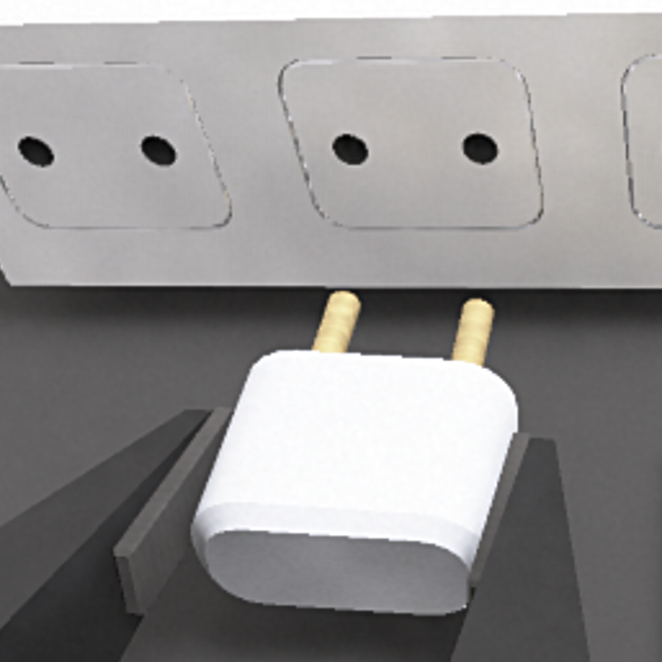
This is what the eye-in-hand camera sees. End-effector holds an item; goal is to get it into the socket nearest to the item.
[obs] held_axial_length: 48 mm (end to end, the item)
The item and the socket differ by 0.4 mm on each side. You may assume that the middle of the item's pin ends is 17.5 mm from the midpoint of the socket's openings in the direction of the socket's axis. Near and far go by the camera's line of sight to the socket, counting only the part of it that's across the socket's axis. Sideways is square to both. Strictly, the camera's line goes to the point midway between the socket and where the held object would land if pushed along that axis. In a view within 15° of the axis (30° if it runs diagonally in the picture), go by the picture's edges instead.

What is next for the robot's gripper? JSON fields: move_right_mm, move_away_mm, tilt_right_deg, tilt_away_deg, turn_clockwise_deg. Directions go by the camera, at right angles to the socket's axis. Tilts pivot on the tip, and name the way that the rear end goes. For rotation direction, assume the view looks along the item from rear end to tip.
{"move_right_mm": -6.5, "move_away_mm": -12.6, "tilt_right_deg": -1, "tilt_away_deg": 1, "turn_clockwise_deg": -5}
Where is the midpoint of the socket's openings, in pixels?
(414, 149)
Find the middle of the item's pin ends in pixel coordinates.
(412, 305)
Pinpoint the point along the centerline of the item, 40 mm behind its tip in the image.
(353, 520)
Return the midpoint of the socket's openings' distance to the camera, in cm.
18.6 cm
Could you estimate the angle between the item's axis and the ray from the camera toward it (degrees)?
42°
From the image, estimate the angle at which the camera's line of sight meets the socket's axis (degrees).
36°
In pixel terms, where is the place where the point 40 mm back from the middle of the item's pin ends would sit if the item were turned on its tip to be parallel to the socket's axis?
(344, 520)
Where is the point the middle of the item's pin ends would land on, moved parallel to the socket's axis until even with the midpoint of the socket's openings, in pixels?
(435, 230)
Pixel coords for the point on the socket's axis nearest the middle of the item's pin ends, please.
(388, 223)
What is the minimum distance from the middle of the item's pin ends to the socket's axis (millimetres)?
14.1 mm
